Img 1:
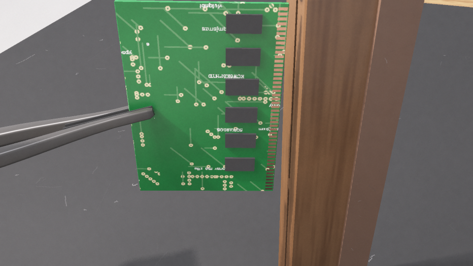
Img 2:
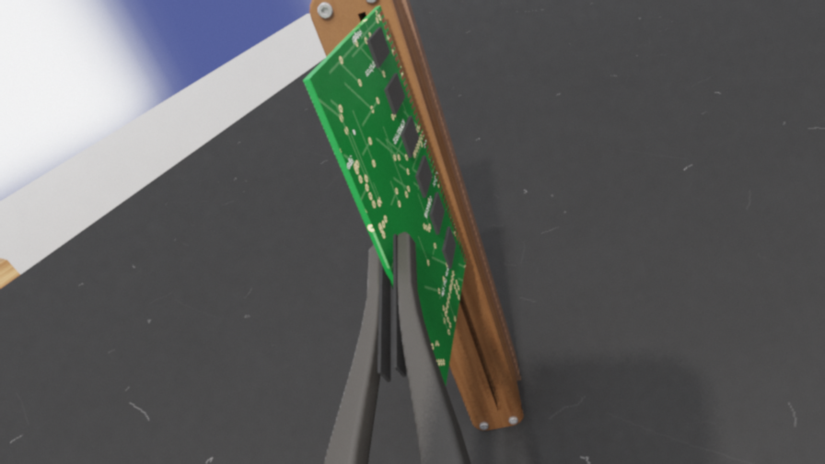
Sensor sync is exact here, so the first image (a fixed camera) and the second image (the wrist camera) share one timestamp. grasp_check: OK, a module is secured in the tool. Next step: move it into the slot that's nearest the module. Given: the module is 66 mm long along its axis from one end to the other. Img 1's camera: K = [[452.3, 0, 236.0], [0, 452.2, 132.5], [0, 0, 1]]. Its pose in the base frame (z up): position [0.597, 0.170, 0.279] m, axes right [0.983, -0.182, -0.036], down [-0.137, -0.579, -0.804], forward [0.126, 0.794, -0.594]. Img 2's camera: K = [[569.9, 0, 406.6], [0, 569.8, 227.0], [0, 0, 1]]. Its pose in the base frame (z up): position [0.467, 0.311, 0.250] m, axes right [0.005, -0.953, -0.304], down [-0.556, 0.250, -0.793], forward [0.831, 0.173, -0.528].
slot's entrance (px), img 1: (292, 102)
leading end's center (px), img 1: (279, 109)
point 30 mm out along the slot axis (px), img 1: (228, 110)
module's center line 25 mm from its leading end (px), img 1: (223, 108)
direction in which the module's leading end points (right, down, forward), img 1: [1.00, 0.01, 0.02]
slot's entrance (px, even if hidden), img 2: (408, 147)
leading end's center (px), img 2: (426, 147)
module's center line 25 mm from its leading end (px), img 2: (413, 182)
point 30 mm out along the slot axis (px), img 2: (408, 189)
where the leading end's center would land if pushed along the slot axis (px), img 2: (425, 137)
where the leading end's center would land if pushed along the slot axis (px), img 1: (297, 106)
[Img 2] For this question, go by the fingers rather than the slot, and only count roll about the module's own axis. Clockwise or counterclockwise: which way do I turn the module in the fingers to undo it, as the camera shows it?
counterclockwise
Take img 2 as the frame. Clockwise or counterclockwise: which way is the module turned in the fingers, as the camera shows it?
clockwise
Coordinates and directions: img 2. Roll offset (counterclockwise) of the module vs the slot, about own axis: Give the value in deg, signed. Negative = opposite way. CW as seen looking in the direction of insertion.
1
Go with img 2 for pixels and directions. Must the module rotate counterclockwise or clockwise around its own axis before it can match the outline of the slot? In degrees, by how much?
1° clockwise
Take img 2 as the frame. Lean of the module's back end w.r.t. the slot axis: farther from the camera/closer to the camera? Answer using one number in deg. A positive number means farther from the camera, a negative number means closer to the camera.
0
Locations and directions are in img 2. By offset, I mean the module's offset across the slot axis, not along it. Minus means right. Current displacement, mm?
-6 mm
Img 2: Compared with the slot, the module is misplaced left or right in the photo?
Right
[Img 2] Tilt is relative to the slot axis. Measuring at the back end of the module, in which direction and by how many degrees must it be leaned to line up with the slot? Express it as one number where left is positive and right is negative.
-10°
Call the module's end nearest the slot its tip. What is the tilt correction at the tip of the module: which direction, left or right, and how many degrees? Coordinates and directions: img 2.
Left, 10°
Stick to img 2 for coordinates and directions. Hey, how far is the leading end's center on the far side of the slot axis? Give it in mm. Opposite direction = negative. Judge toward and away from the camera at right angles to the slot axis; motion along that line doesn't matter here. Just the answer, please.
-4
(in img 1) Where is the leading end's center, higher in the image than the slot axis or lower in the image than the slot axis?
lower
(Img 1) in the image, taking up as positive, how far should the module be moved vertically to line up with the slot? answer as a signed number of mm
+2 mm
